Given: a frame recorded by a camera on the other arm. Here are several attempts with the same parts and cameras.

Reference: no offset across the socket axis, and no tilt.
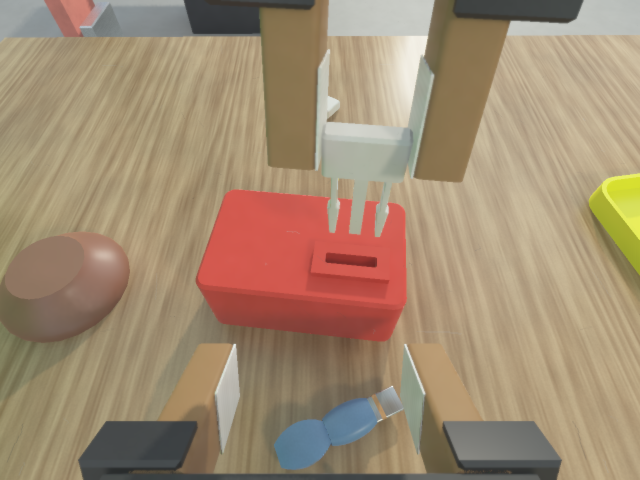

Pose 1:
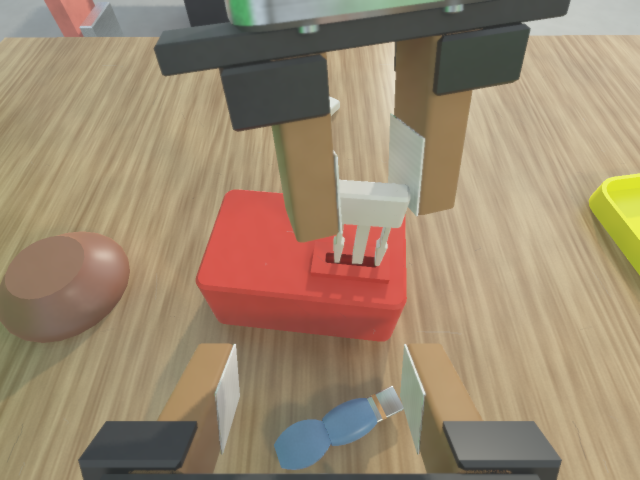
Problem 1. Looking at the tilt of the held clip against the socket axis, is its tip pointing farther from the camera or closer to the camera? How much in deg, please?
farther, 2°
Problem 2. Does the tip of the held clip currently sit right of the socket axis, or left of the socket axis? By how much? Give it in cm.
right, 0.24 cm
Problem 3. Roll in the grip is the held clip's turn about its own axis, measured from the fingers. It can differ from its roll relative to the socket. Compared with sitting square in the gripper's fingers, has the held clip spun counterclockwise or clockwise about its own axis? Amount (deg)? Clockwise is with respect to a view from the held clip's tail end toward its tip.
clockwise, 20°

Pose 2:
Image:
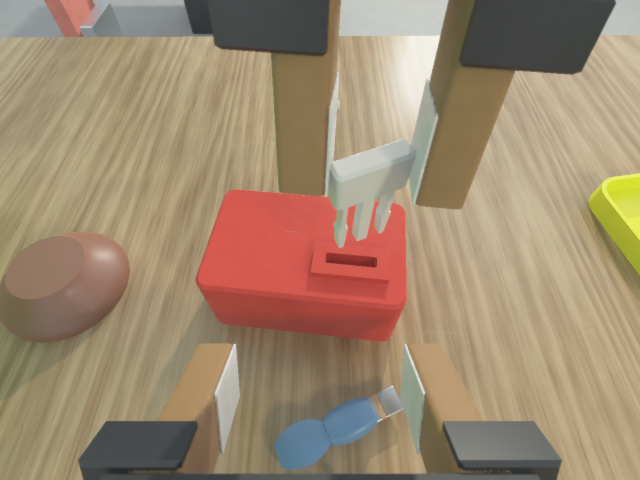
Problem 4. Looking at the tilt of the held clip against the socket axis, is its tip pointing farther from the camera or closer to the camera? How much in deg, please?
farther, 7°
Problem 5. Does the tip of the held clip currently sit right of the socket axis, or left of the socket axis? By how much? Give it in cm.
right, 0.18 cm
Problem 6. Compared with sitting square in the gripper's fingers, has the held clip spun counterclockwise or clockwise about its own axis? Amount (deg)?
counterclockwise, 29°
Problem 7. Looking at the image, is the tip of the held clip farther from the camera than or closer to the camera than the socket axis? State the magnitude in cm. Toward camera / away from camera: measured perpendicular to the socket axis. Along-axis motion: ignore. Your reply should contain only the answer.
farther, 0.14 cm

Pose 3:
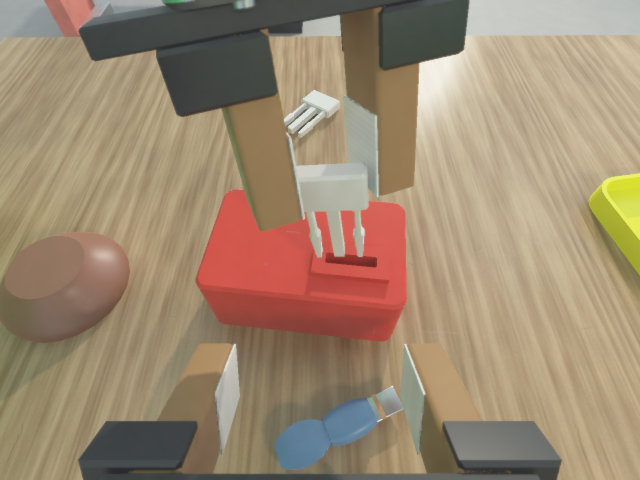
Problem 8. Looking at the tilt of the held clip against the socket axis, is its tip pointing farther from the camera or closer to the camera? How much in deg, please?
closer, 1°
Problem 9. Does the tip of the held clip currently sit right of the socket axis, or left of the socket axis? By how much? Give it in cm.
left, 0.49 cm
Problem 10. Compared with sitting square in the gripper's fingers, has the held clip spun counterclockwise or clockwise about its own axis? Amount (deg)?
clockwise, 25°

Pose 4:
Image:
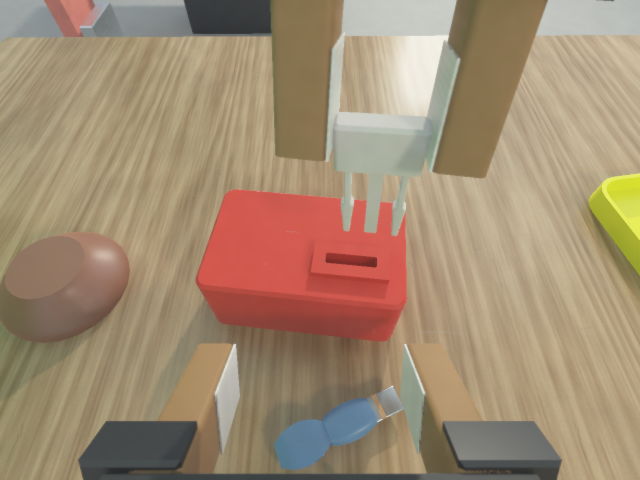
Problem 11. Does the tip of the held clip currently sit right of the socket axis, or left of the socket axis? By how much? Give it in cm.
right, 0.54 cm
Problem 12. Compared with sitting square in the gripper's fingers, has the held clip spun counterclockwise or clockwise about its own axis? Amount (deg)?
0°
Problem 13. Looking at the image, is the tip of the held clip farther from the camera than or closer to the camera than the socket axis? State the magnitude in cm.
closer, 0.28 cm

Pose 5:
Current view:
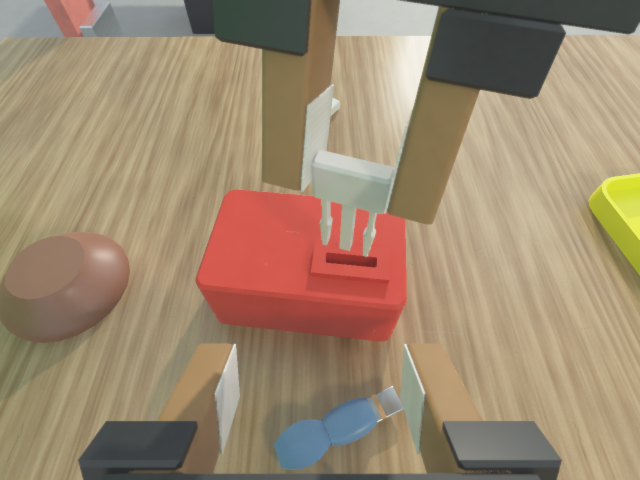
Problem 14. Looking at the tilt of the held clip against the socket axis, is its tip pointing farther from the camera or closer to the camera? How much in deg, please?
farther, 2°
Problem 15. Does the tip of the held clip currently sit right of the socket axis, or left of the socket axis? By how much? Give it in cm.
left, 0.27 cm
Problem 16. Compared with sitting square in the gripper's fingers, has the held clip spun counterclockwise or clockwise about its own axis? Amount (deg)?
0°
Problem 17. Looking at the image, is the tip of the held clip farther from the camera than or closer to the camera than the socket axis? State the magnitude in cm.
farther, 0.01 cm

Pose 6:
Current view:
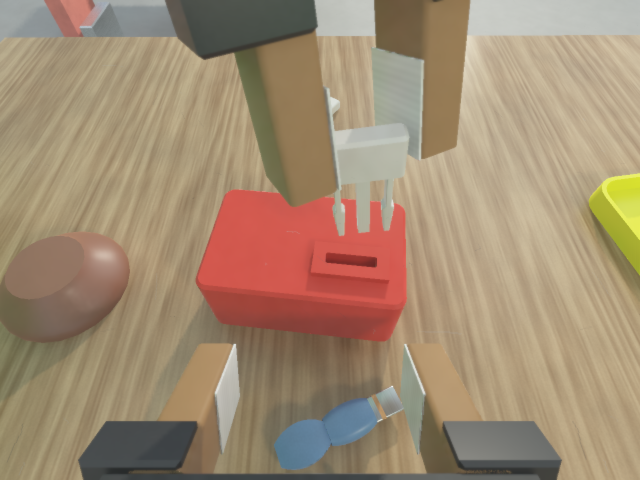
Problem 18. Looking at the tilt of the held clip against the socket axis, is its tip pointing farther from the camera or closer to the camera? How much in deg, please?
farther, 4°
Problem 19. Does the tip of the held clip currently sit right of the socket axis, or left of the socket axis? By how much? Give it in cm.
right, 0.30 cm
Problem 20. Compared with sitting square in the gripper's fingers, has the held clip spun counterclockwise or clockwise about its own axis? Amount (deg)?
clockwise, 23°
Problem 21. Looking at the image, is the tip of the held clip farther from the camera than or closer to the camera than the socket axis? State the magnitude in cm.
farther, 0.12 cm

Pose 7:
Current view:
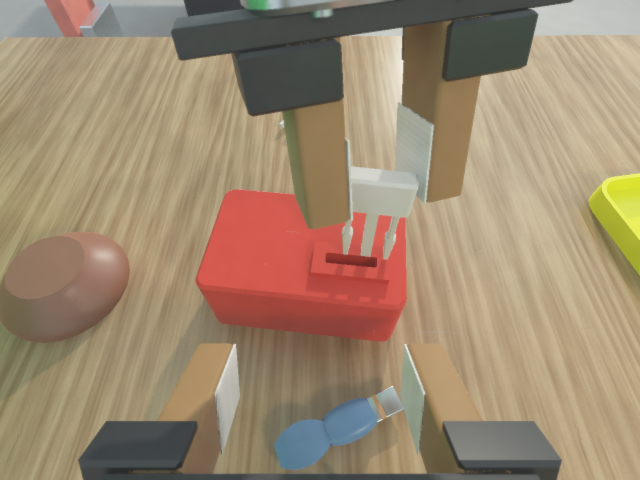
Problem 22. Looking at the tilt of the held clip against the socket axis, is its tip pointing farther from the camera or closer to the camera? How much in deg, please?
0°
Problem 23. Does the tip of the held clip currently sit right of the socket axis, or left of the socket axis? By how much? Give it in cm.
right, 0.55 cm
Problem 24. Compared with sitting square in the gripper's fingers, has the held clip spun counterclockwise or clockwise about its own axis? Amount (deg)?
clockwise, 24°
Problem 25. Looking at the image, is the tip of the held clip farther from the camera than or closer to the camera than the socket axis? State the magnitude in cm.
farther, 0.36 cm
